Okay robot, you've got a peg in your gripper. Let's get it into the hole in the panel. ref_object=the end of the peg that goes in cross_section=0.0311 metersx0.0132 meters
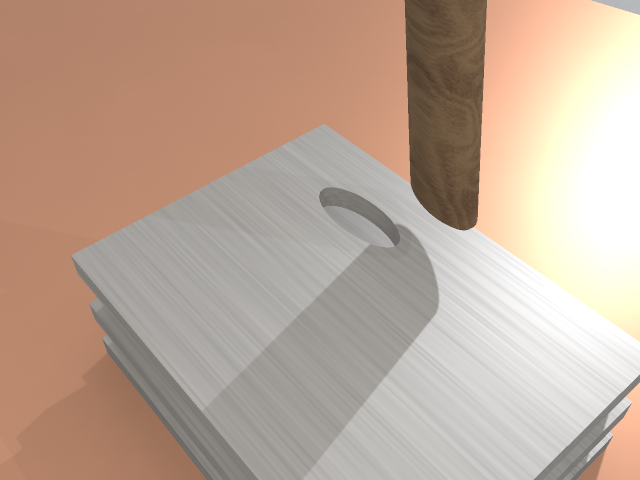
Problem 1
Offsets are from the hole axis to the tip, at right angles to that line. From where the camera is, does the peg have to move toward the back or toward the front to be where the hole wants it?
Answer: back

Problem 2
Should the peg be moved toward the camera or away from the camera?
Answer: away from the camera

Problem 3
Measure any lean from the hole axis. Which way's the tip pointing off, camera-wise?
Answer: Toward the camera.

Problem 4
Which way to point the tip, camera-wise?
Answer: Away from the camera.

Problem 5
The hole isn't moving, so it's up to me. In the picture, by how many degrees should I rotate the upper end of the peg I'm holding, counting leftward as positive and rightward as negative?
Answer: -6°

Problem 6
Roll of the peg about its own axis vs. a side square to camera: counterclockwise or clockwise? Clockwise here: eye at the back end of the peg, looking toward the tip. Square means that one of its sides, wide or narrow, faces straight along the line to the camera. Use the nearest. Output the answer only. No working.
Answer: counterclockwise

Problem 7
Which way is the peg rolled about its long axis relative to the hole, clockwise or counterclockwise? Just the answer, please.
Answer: clockwise

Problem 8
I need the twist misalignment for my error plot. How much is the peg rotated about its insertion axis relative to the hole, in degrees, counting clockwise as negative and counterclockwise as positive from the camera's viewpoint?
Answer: -21°

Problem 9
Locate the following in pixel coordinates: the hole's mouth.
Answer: (358, 216)

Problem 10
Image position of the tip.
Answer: (442, 200)

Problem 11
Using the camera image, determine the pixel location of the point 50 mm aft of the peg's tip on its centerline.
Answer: (443, 26)

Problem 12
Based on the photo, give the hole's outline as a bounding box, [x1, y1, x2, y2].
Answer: [319, 187, 399, 247]

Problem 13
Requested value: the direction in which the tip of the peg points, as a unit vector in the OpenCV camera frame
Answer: [0.11, 0.77, 0.63]

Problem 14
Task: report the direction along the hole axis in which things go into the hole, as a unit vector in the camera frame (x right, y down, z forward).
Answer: [0.01, 0.70, 0.71]

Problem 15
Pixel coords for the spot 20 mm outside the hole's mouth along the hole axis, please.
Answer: (360, 162)

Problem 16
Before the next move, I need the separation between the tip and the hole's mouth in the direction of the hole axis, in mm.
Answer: 11 mm

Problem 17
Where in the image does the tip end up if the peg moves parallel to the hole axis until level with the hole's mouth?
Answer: (438, 229)

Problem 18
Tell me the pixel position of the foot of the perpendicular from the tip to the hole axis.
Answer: (359, 187)
